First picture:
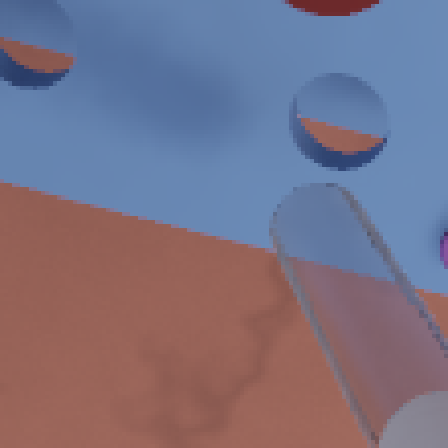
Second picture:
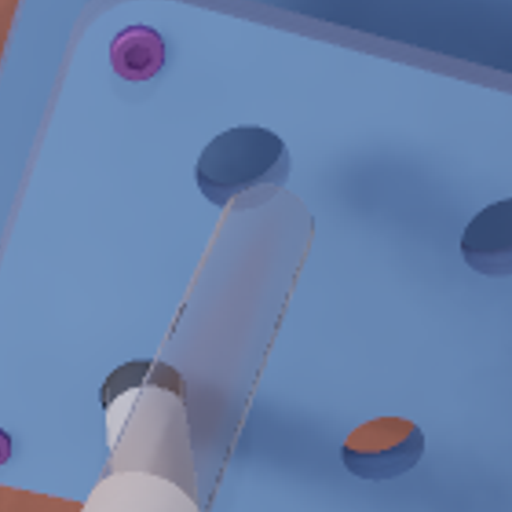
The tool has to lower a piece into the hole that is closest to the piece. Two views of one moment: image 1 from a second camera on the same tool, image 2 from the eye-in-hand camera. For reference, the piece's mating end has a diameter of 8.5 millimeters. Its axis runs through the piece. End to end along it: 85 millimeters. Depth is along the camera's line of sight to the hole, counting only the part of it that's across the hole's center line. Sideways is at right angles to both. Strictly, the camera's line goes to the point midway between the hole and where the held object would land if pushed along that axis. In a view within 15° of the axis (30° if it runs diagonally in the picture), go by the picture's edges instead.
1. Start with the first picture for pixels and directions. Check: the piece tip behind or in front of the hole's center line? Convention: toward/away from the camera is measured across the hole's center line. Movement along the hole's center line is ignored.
behind
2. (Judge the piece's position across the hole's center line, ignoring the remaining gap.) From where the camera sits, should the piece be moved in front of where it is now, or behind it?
in front
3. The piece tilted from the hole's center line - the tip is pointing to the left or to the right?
left
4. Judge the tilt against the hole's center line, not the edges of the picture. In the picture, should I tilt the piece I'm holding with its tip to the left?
No
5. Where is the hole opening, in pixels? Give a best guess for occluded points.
[339, 122]
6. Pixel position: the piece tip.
[316, 225]
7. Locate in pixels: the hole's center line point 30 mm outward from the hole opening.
[285, 245]
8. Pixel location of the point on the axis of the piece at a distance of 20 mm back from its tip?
[367, 317]
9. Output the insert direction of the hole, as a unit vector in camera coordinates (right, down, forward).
[0.00, -0.46, 0.89]
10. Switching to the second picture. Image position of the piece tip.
[268, 223]
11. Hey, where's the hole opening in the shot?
[243, 168]
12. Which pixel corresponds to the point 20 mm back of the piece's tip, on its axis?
[216, 347]
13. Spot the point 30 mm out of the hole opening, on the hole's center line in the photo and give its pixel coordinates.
[285, 349]
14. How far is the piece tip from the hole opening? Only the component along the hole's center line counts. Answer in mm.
16 mm
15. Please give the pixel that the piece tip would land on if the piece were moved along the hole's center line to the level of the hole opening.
[246, 133]
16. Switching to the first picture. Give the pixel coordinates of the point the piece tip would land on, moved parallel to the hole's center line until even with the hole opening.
[343, 161]
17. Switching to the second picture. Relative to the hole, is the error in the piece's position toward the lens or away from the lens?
Toward the lens
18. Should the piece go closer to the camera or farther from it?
Farther
